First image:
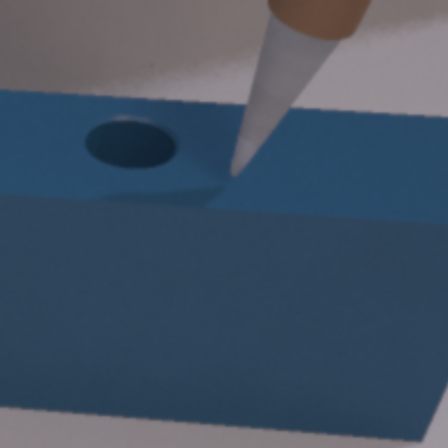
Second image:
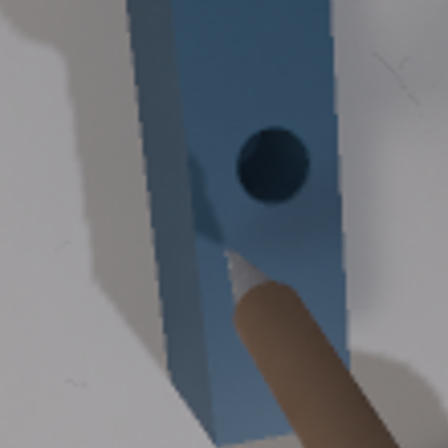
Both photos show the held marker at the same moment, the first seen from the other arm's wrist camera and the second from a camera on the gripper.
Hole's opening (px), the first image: (130, 141)
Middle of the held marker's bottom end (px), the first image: (233, 173)
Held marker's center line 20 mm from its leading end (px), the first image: (298, 41)
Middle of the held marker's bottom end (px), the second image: (229, 252)
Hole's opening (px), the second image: (274, 166)
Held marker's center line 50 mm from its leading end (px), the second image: (316, 392)
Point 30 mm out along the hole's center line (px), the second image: (328, 206)
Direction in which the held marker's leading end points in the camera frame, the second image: [-0.39, -0.57, 0.73]
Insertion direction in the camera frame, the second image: [-0.40, -0.41, 0.82]
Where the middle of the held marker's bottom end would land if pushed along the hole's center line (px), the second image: (226, 249)
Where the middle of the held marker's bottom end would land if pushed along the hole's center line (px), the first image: (230, 187)
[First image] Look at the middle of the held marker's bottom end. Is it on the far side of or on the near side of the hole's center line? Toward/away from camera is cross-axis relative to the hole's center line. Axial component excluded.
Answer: Near side
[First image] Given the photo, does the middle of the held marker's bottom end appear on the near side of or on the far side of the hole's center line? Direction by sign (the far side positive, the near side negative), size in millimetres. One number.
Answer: -8.1
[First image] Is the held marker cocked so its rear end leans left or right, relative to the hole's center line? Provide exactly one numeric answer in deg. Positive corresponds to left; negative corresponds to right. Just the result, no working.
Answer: -10.5
